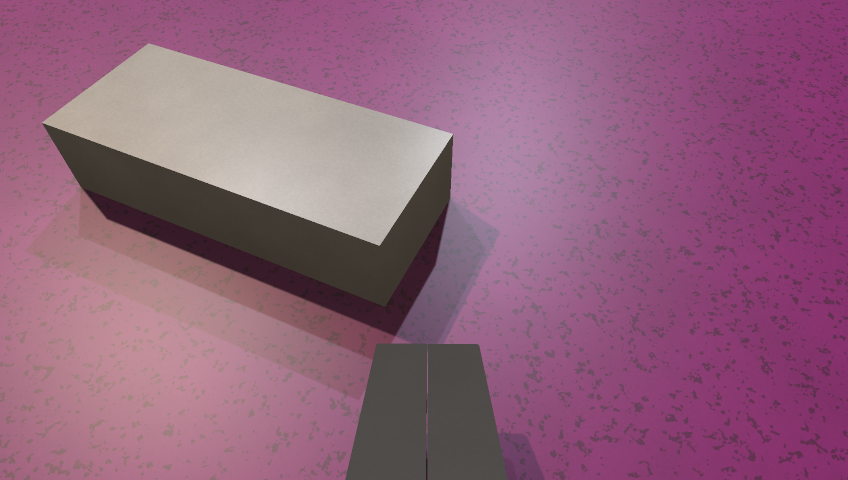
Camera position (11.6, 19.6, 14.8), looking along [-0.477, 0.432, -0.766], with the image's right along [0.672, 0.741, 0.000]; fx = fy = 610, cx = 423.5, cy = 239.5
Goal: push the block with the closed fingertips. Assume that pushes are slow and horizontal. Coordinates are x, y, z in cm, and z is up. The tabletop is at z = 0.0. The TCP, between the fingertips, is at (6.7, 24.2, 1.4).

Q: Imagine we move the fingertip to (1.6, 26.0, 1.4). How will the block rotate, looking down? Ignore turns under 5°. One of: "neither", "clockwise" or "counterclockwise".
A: counterclockwise

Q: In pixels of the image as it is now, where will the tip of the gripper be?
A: (355, 228)

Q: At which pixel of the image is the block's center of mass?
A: (255, 162)

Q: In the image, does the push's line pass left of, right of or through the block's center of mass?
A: Right of it
